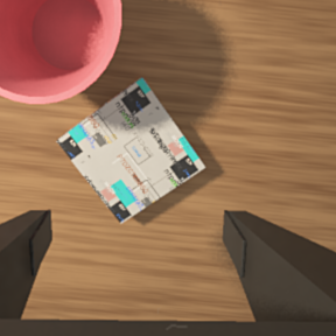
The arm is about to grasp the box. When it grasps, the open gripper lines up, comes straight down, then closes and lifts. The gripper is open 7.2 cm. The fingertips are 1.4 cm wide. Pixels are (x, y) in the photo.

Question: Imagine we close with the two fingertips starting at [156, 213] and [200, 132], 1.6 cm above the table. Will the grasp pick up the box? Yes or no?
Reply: No
